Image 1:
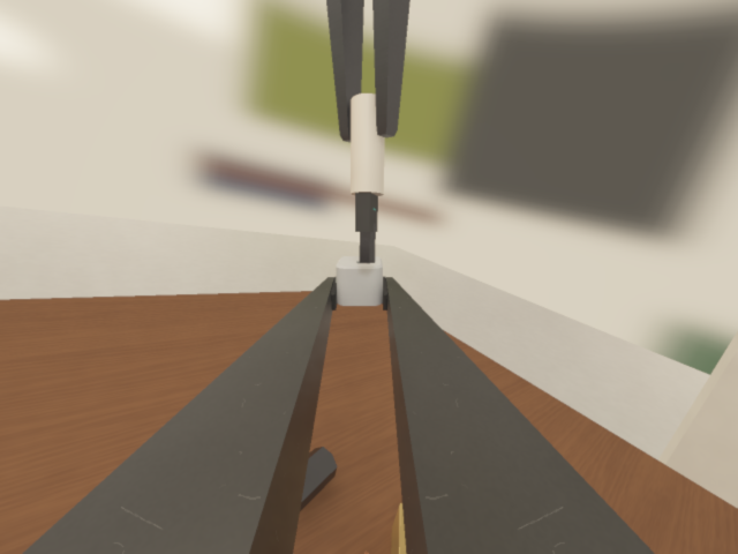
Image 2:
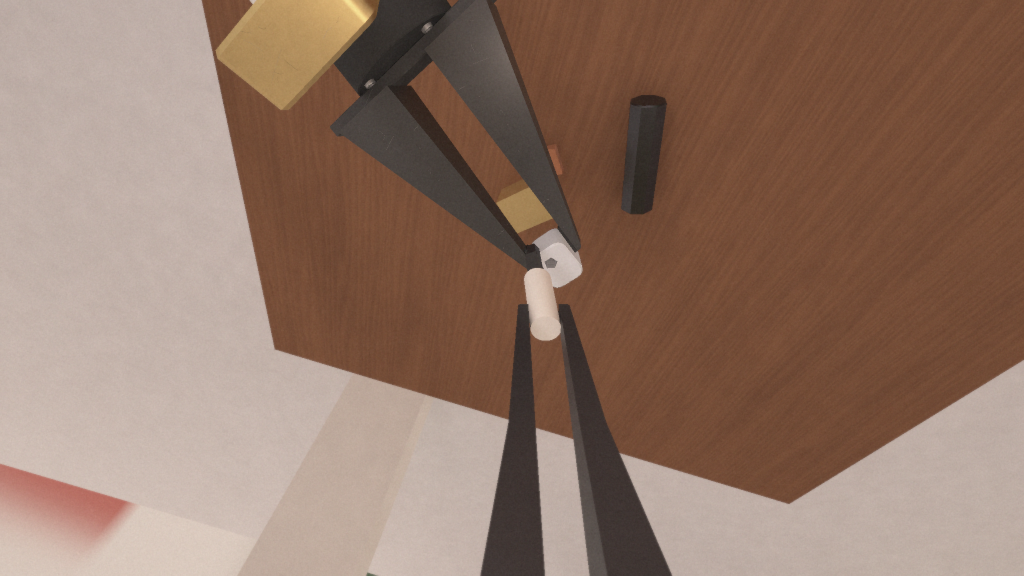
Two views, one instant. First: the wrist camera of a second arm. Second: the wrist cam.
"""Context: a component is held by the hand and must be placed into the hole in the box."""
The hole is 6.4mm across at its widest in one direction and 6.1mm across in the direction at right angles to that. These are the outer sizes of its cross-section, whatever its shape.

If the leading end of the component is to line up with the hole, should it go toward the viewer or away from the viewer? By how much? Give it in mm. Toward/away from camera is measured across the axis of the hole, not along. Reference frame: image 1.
away, 13.4 mm
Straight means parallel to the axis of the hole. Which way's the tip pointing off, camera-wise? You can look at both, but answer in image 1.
Toward the camera.
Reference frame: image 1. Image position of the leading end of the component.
(366, 262)
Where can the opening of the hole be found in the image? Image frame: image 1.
(363, 262)
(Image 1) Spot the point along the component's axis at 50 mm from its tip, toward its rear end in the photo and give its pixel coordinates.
(368, 115)
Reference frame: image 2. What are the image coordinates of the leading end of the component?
(532, 248)
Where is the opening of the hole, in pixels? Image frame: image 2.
(550, 263)
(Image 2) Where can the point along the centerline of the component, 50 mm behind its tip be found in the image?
(544, 321)
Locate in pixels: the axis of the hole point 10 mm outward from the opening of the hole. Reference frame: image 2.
(552, 274)
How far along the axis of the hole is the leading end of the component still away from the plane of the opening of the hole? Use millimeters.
2.7 mm
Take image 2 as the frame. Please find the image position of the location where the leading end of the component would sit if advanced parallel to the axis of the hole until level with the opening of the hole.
(532, 245)
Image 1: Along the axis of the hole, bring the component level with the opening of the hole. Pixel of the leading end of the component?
(366, 269)
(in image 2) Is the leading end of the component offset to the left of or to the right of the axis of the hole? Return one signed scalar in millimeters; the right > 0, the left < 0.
-8.0
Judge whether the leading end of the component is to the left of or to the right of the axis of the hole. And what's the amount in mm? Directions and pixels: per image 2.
left, 8.0 mm
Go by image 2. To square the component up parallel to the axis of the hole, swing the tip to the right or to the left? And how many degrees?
right, 3 degrees
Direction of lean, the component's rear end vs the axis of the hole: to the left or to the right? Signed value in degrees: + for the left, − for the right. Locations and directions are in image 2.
-3
